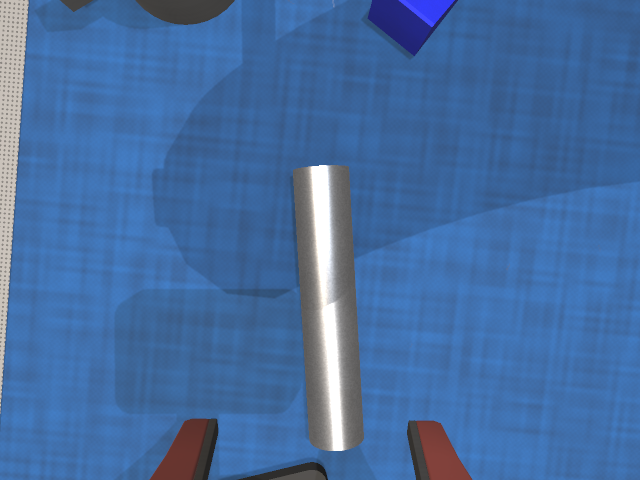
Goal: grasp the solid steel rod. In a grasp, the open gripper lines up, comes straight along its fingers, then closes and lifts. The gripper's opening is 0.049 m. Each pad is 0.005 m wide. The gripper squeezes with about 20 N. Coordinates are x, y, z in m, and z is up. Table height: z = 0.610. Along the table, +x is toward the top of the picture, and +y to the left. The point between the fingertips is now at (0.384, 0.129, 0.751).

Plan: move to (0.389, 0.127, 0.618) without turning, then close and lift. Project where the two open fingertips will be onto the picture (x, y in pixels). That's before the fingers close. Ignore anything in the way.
(272, 307) and (362, 308)

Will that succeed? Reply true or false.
true
